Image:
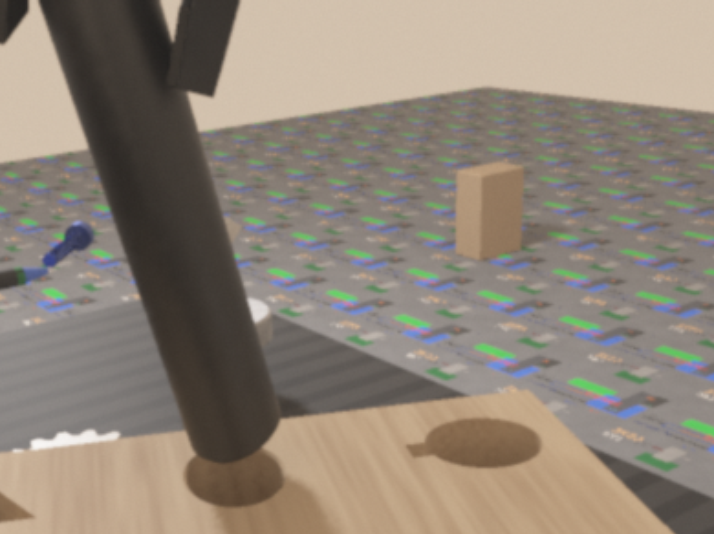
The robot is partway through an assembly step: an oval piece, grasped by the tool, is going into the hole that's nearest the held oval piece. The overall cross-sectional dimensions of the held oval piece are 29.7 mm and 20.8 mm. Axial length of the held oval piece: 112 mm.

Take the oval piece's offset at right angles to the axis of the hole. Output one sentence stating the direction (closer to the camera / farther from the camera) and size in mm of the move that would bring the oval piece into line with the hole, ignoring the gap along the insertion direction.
Move it 4.2 mm closer to the camera.
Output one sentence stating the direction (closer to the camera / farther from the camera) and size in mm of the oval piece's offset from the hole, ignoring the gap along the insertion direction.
The oval piece is 4.2 mm farther from the camera.
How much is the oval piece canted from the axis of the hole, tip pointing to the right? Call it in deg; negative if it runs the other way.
11.5
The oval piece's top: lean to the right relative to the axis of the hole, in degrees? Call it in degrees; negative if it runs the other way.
-11.5
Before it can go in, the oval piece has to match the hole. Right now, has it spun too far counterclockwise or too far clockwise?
clockwise
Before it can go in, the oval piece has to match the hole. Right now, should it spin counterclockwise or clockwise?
counterclockwise
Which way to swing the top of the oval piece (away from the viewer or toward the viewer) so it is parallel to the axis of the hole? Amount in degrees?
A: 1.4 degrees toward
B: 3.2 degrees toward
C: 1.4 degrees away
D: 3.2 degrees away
D
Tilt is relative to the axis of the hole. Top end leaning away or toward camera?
toward
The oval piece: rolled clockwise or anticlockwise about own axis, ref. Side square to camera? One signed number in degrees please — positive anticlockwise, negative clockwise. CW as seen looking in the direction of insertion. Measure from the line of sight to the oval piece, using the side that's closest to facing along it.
-12.4
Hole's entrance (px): (234, 473)
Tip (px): (236, 430)
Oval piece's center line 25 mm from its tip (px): (205, 330)
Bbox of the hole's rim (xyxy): [186, 444, 283, 505]
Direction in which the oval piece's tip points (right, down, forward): [0.23, 0.85, 0.48]
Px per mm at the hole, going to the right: 4.5
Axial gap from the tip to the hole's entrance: 8.5 mm
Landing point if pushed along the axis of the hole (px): (239, 464)
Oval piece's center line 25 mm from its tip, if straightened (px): (228, 324)
